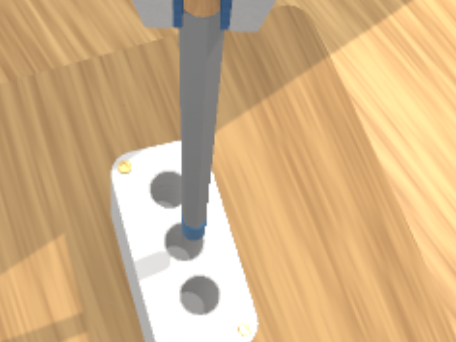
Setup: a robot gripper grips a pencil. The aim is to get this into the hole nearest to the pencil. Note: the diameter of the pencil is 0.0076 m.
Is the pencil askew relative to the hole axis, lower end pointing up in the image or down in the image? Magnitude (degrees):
Down, 3°
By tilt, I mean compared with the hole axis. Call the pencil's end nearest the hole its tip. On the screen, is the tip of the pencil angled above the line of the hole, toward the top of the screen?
No
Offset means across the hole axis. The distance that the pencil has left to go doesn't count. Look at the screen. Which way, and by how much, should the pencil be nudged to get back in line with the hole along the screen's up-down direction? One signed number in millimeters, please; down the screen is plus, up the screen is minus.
-1.2 mm
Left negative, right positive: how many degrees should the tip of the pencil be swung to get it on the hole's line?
-6°
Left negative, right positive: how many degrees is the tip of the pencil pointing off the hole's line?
6°
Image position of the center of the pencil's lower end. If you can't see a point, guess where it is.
(193, 229)
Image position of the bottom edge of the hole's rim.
(184, 260)
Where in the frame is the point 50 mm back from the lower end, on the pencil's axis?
(195, 175)
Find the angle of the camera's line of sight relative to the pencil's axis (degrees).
16°
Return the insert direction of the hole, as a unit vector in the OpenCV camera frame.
[-0.10, 0.45, 0.89]
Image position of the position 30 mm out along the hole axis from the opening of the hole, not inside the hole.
(194, 221)
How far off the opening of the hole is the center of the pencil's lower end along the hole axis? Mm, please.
Hard to tell when looking along the axis: about 19 to 44 mm. A look from the side would settle it.
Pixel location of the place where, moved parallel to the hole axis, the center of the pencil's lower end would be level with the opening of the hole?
(186, 244)
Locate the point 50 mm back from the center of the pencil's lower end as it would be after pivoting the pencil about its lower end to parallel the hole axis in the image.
(216, 184)
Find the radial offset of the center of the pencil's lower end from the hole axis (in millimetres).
1.3 mm
